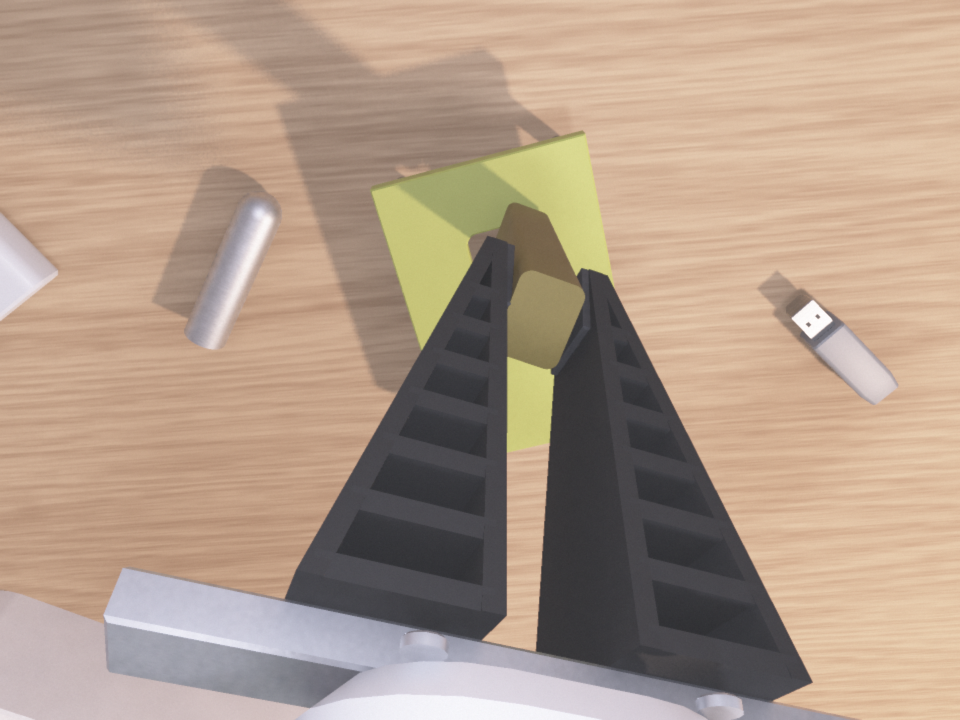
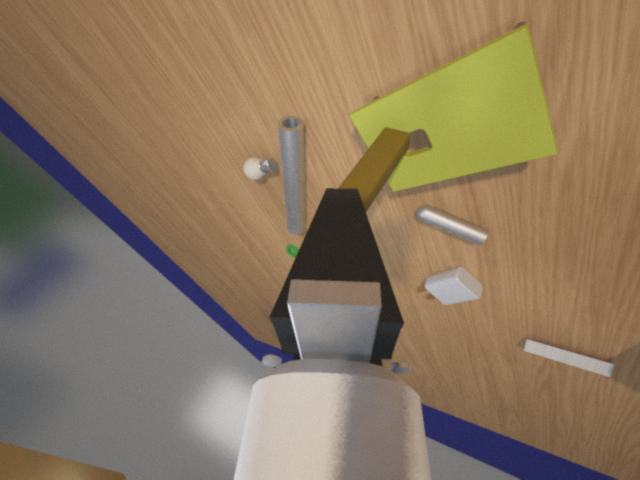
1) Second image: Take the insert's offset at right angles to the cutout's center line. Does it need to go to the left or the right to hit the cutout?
right

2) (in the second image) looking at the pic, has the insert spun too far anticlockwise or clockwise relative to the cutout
clockwise

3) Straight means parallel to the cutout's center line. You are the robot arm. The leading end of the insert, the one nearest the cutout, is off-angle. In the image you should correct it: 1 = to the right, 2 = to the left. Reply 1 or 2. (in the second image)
2

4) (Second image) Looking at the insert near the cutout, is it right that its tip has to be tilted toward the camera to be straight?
No

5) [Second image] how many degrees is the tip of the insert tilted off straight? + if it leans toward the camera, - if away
+4°

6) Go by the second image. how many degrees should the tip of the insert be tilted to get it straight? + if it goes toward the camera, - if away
-4°
